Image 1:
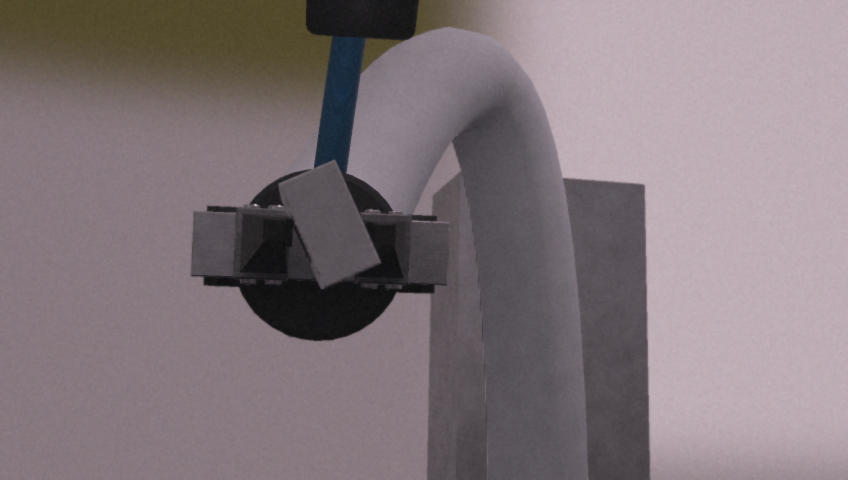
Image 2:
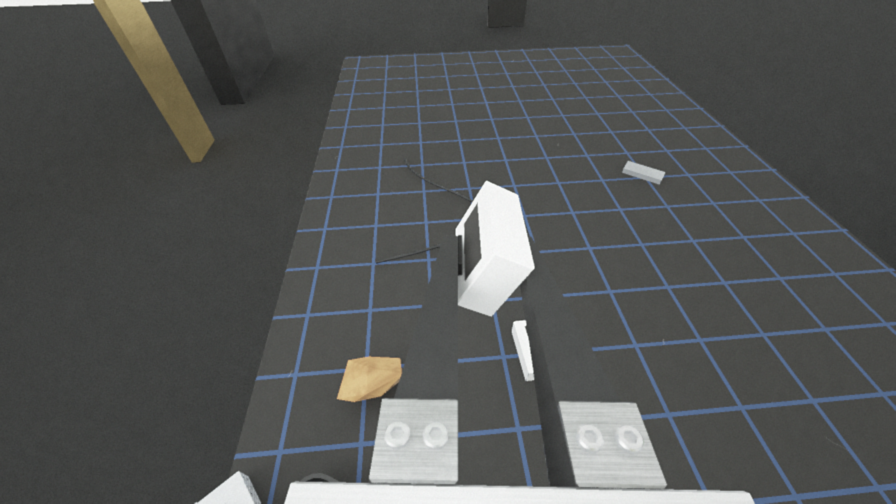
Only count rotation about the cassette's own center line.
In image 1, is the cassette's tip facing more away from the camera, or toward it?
Toward
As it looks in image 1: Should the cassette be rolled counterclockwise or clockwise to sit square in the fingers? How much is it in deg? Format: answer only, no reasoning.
Clockwise, 26°
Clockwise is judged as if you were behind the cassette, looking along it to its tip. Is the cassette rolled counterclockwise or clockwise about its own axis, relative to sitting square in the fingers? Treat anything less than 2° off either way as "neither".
Clockwise
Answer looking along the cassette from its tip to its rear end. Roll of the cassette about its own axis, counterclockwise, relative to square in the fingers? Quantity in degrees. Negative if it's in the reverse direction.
26
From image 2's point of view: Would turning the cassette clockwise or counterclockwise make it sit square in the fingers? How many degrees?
Counterclockwise, 26°
